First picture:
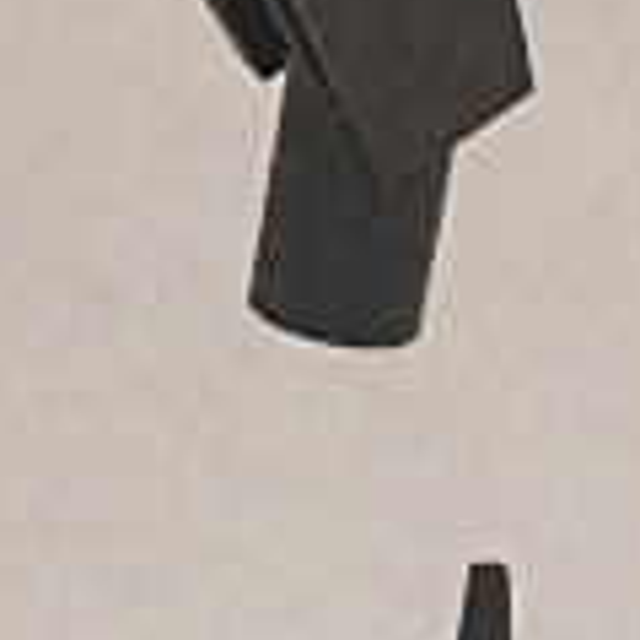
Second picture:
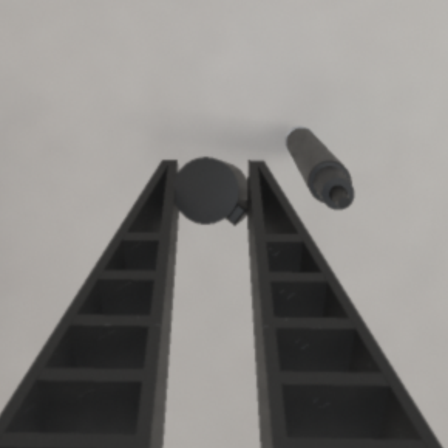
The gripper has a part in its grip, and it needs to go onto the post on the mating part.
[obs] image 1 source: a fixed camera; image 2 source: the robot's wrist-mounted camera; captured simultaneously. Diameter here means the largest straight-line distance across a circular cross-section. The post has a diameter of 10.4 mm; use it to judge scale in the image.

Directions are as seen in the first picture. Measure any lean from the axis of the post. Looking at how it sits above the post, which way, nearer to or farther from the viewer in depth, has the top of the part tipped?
Away from the viewer
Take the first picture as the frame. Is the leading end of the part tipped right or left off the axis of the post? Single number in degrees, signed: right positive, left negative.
-7
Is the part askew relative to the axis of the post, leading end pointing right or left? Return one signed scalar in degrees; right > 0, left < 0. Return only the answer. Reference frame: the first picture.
-7
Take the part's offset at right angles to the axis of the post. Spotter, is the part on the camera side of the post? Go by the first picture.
No
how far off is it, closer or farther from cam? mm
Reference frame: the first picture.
farther, 30.3 mm
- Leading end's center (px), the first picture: (333, 319)
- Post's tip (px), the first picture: (489, 571)
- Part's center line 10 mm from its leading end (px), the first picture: (354, 201)
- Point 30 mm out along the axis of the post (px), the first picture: (512, 211)
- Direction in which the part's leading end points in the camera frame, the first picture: [-0.23, 0.88, 0.43]
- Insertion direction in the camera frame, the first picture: [-0.11, 0.80, 0.59]
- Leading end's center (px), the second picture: (222, 189)
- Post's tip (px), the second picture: (344, 202)
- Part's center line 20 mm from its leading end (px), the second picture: (213, 189)
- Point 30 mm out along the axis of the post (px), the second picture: (366, 234)
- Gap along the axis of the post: 4.6 mm
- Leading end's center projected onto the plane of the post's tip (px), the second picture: (222, 185)
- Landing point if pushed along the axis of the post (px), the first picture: (331, 369)
